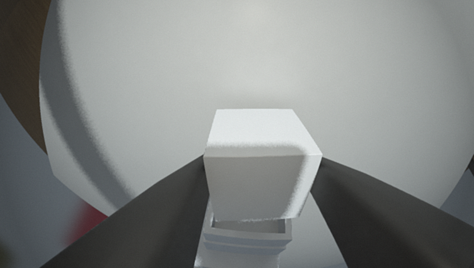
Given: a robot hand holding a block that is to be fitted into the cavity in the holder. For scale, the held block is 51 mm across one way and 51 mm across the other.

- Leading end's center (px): (255, 189)
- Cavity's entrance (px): (251, 199)
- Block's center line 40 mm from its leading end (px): (258, 141)
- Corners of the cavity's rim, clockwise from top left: (222, 169), (282, 175), (285, 233), (211, 227)
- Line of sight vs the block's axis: 42°
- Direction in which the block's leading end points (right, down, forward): [0.02, 0.87, 0.50]
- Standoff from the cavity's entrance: 18 mm
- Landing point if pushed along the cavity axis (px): (251, 201)
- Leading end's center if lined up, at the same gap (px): (254, 188)

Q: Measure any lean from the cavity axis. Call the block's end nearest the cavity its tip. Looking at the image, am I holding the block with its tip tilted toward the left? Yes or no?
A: No

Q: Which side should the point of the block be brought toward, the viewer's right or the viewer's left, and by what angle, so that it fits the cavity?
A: The viewer's left, 7°

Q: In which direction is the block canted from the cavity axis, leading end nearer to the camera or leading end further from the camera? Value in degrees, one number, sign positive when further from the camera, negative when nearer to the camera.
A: -9

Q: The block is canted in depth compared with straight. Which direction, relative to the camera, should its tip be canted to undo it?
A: Away from the camera
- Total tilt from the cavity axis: 12°
